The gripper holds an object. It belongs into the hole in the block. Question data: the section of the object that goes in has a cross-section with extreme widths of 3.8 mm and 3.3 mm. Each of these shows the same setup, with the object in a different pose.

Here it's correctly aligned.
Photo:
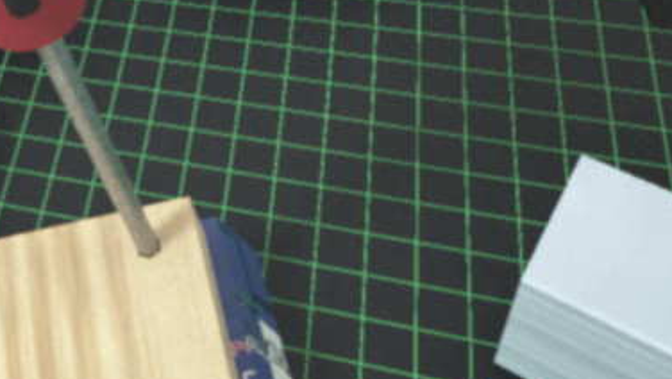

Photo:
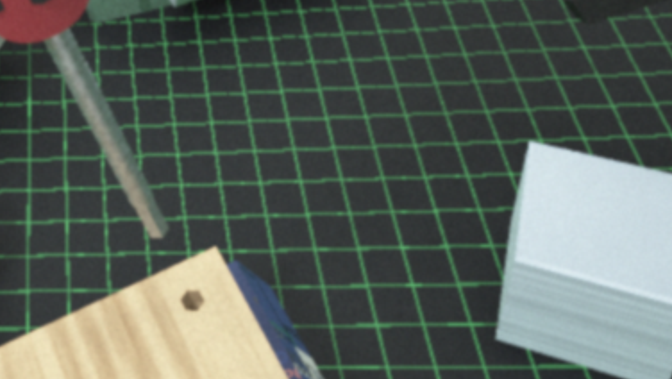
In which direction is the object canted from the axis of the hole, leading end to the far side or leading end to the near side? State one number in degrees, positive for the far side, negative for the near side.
1

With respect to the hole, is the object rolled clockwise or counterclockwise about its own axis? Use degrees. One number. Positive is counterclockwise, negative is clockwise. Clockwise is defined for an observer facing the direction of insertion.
2

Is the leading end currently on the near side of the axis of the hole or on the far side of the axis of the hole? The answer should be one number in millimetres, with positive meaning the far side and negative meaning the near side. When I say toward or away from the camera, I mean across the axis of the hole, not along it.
0
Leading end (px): [157, 229]
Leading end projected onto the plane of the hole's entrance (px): [192, 300]
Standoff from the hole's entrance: 25 mm
